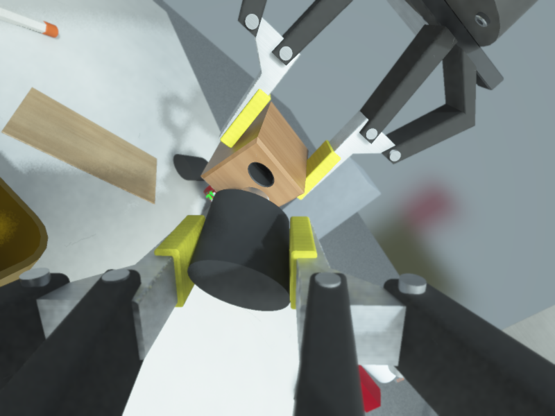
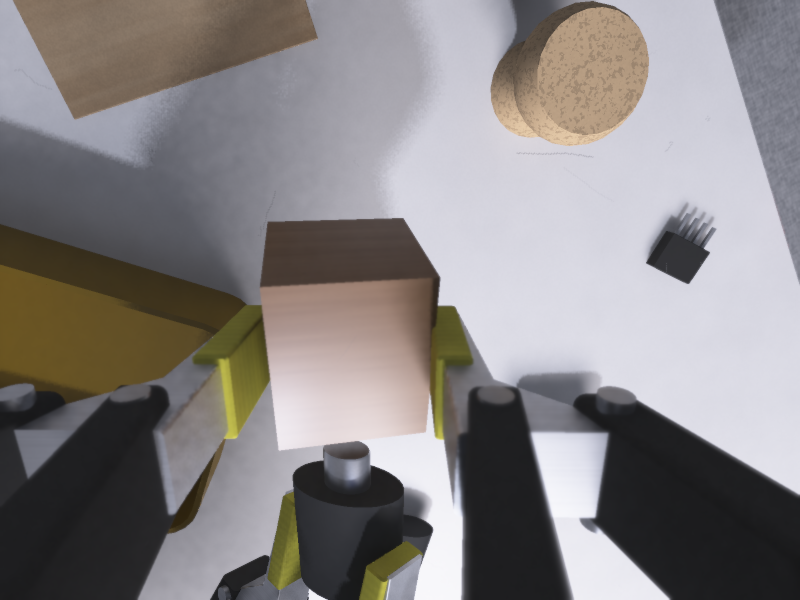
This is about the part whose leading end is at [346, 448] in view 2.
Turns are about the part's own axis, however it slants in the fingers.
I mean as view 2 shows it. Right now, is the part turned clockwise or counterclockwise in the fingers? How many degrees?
Counterclockwise, 28.3°
